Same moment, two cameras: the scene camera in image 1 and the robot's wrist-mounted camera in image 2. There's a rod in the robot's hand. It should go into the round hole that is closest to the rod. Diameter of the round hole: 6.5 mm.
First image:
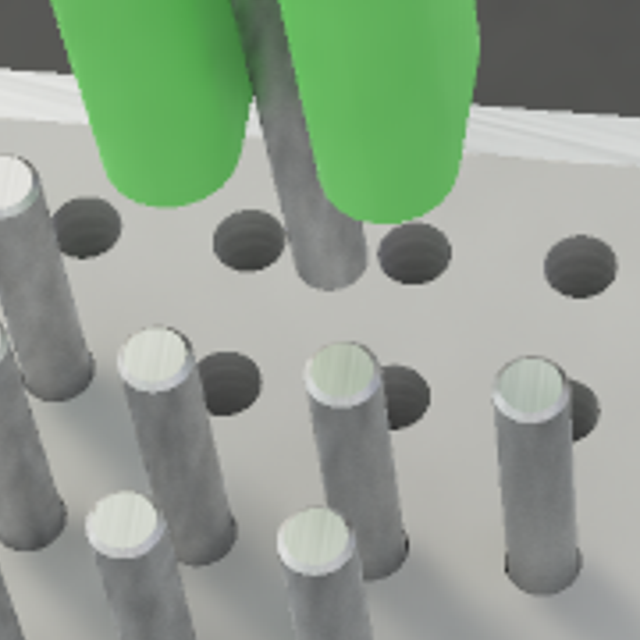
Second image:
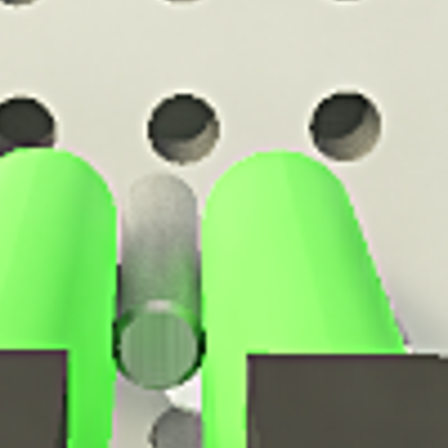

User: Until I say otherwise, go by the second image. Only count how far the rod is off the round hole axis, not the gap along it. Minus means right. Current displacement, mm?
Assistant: 2.9 mm
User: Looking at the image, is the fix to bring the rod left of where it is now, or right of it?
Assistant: The fix is to bring it right.
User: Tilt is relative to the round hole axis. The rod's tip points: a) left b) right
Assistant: b
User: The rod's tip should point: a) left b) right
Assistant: a
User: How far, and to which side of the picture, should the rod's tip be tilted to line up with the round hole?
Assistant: 2° to the left
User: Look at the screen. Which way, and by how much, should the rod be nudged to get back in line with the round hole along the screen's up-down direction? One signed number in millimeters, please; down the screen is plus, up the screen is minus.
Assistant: -1.8 mm
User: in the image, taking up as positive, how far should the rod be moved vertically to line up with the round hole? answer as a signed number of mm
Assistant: +1.8 mm
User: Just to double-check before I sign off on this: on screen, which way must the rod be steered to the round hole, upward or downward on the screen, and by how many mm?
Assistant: Upward, 1.8 mm
